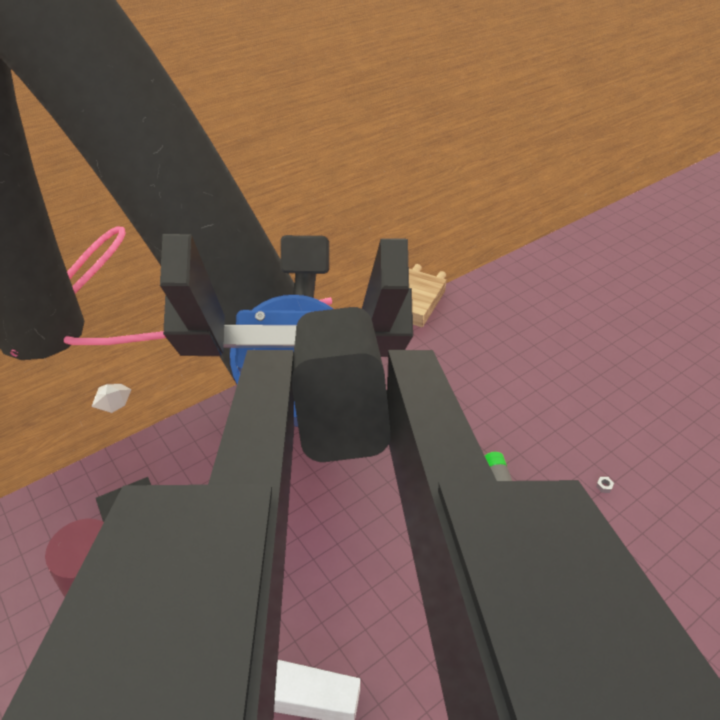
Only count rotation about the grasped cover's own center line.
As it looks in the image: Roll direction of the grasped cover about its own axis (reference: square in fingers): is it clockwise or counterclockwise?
counterclockwise
